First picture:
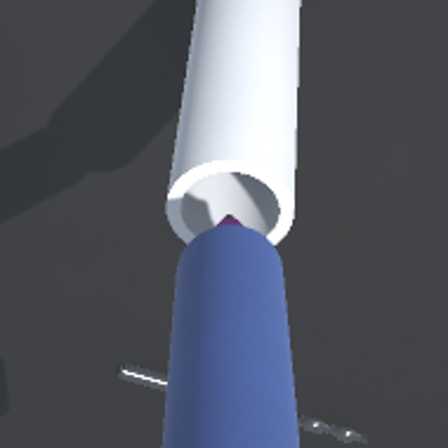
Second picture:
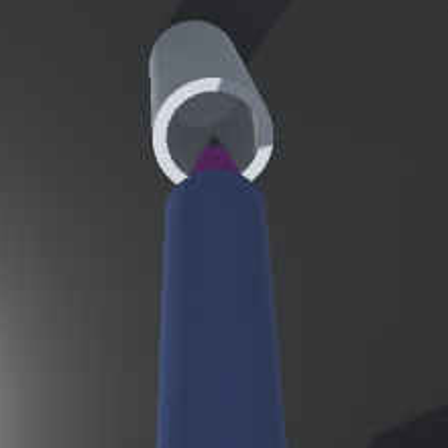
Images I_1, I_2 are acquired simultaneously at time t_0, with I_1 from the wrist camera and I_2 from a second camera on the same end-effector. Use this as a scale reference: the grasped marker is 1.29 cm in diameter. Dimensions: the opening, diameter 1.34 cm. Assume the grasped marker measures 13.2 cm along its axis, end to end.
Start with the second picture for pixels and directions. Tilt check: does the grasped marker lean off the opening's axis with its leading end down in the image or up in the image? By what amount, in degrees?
Up, 19.8°

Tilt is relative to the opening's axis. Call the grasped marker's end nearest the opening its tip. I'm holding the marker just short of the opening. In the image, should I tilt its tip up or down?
Down
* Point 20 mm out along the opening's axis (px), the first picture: (219, 325)
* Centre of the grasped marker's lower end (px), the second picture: (214, 139)
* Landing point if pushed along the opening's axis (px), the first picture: (230, 210)
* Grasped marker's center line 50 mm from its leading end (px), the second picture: (220, 404)

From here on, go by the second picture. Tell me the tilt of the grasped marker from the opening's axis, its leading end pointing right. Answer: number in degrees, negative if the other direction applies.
2.9
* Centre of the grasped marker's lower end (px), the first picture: (229, 219)
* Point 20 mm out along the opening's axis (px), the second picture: (223, 173)
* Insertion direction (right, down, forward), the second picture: [-0.15, -0.20, 0.97]
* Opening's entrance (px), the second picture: (213, 137)

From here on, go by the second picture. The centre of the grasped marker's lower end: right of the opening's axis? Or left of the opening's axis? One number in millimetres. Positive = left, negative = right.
0
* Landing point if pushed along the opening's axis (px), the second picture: (213, 137)
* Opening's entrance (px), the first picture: (230, 210)
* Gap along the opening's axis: 2 mm
